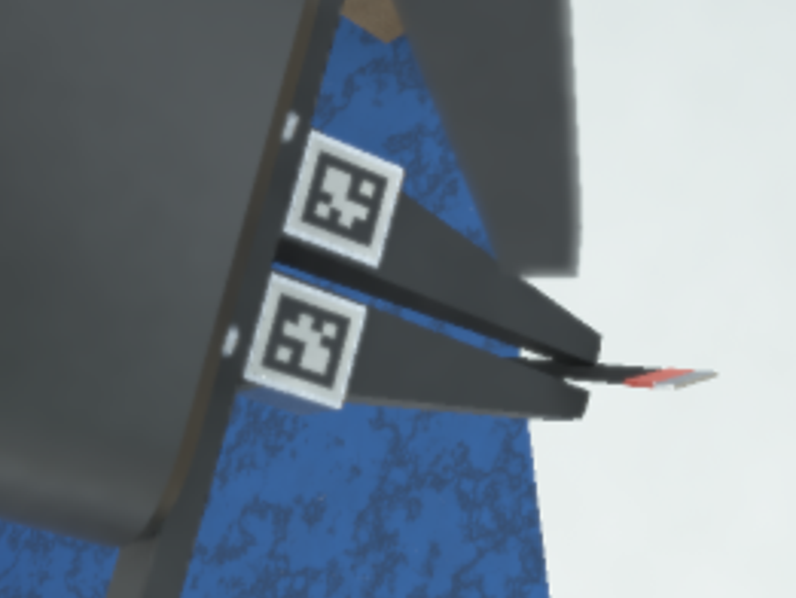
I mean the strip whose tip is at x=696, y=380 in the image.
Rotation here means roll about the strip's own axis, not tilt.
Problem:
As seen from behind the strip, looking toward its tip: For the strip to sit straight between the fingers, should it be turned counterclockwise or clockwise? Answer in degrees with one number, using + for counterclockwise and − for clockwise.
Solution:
27
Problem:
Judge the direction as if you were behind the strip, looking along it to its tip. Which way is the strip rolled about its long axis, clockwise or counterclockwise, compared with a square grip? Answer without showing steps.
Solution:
Clockwise
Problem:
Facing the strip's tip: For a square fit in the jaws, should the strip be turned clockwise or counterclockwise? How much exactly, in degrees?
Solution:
Clockwise, 27 degrees
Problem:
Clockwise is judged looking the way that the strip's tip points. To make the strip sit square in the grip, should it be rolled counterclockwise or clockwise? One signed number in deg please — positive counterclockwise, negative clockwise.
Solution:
27
